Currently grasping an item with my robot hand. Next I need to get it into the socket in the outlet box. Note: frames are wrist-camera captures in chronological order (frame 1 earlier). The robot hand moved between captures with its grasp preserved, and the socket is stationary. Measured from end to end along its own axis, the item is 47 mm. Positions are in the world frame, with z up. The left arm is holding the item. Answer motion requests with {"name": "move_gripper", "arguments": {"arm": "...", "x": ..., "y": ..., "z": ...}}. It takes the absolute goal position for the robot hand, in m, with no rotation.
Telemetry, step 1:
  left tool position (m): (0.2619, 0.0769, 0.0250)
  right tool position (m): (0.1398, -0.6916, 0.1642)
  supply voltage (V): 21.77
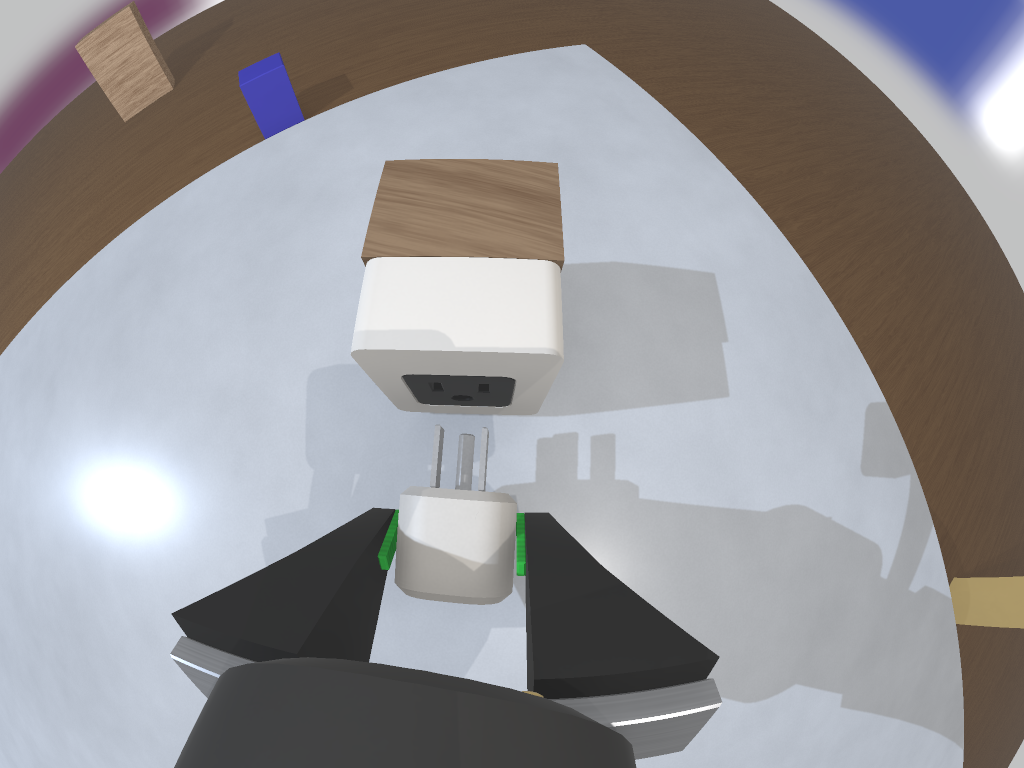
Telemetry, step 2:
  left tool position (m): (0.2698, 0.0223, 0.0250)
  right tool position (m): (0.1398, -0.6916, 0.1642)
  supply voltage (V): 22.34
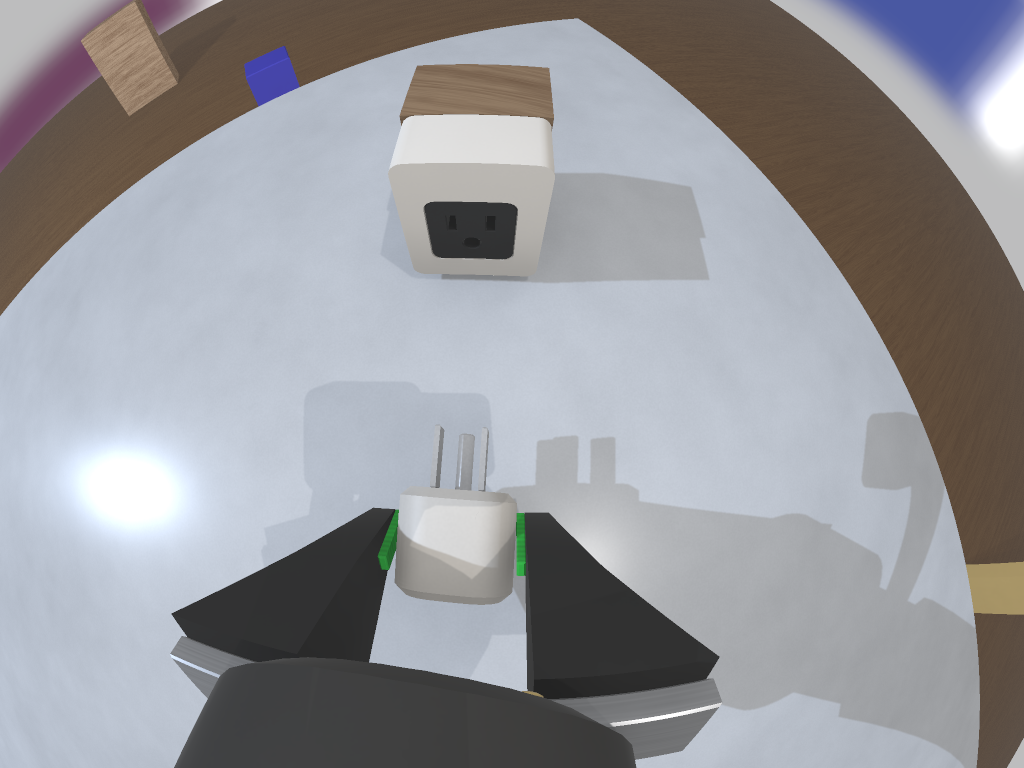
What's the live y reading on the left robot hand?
0.0223 m
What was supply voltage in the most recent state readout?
22.34 V
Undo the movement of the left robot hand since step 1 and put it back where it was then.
{"name": "move_gripper", "arguments": {"arm": "left", "x": 0.2619, "y": 0.0769, "z": 0.0250}}
